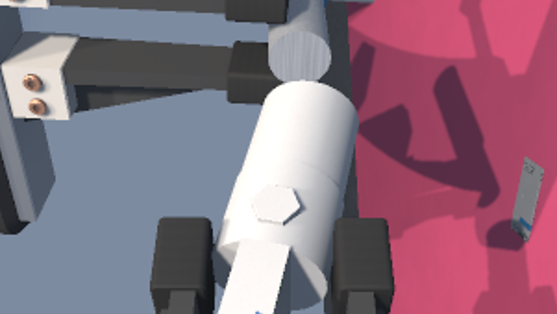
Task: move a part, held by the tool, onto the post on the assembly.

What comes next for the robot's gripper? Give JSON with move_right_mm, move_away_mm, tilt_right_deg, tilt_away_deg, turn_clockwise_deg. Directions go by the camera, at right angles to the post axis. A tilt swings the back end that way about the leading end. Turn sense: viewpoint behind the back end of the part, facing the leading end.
{"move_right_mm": -1.5, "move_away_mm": 0.0, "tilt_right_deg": 14, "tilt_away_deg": -8, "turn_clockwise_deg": 0}
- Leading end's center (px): (310,117)
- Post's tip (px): (299,58)
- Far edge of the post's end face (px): (301,85)
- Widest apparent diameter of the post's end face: 63 px
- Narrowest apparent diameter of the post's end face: 54 px
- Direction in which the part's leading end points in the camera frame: [0.21, -0.74, 0.64]
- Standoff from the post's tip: 26 mm
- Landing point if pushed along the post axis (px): (305,58)
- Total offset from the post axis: 1 mm
